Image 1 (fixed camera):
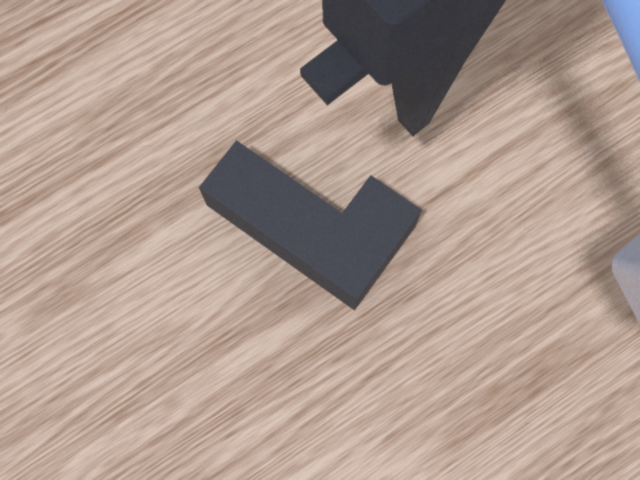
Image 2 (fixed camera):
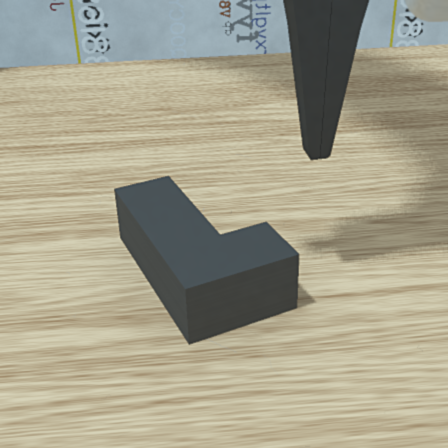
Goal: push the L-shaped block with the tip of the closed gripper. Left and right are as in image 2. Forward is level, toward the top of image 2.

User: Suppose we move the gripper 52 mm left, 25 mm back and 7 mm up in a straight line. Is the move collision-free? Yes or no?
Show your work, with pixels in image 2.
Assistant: Path of the gripper's tip: (316, 155) to (186, 172)
Height above the table: 58 mm to 65 mm
Nothing is in the way.
Answer: Yes
